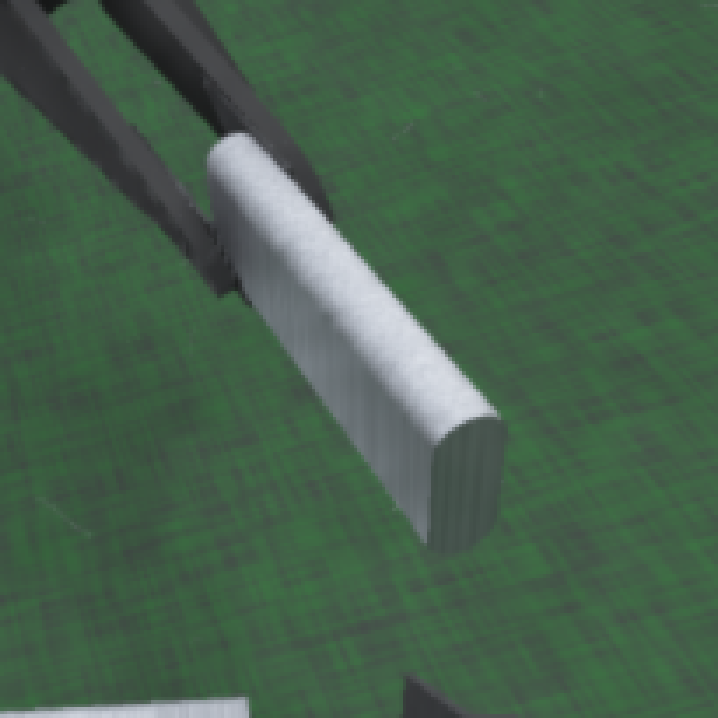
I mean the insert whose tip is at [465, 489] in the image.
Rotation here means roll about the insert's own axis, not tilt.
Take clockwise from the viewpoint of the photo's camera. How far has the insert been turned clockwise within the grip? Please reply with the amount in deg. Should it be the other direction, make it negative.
16

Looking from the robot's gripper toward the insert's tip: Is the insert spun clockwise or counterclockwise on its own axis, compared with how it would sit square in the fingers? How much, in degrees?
16° counterclockwise
